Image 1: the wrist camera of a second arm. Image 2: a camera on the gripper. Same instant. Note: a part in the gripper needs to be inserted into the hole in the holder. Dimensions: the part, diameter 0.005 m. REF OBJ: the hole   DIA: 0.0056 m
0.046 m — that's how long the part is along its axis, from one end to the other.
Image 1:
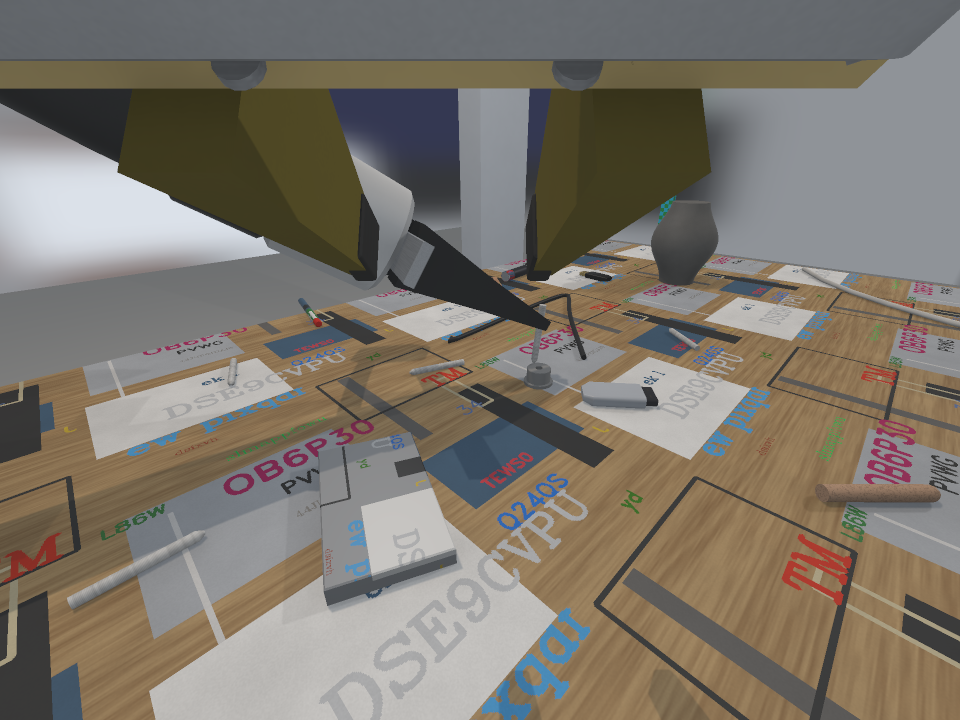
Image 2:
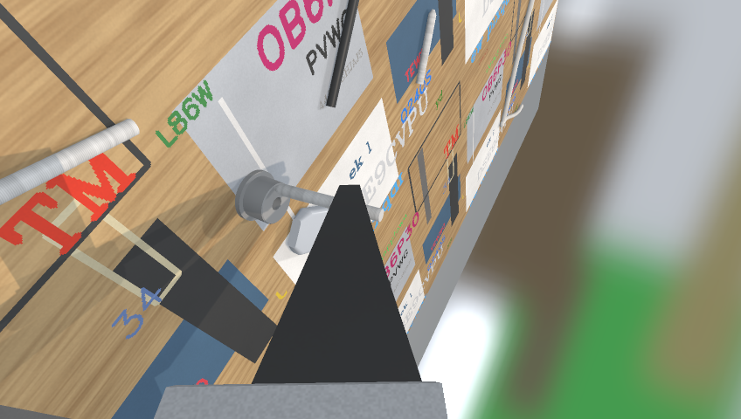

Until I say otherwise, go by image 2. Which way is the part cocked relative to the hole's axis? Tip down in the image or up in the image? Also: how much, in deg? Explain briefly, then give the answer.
Tip at (275, 187)
30 mm back along its center line: (342, 205)
If it were straight, that would be at (337, 212)
The difference has a component of 8.2 px up in the image
At about 2.65 px/mm, that's 8.2 / 2.65 = 3.1 mm
Its rear end leans asin(3.1 / 30) = 6° that way, so its tip points down in the image
Final answer: down, 6°
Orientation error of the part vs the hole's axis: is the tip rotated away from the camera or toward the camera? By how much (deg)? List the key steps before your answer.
If it were straight, the part would be seen about 55° from end-on
It's seen about 59° from end-on
Its rear end leans 59 - 55 = 4° away from the camera, so its tip points toward the camera
Final answer: toward, 4°
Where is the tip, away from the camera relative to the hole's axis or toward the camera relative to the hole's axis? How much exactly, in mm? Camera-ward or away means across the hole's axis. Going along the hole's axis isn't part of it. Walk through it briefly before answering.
Image 2: tip at (275, 187), hole at (277, 203)
Image 1: tip at (533, 363), hole at (539, 367)
Let g be the gap along the axis, d the offset away from image 2's camera, and s the offset downward in image 2
s ≈ -5.8 mm
In image 2 it looks -3.1 mm out along the axis: 0.82 g + 0.57 d + 0.01 s = -3.1
In image 1 it looks -4.2 mm across the axis (right is positive): 0.97 d - 0.24 s = -4.2
Solving: g = 0.3 mm, d = -5.8 mm
Final answer: toward, 5.8 mm
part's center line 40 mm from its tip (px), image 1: (541, 312)
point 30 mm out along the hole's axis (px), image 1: (541, 330)
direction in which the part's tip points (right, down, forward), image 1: [-0.10, 0.92, 0.37]
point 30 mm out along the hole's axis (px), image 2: (337, 228)
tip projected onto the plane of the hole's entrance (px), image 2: (274, 187)
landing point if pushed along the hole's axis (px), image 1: (533, 363)
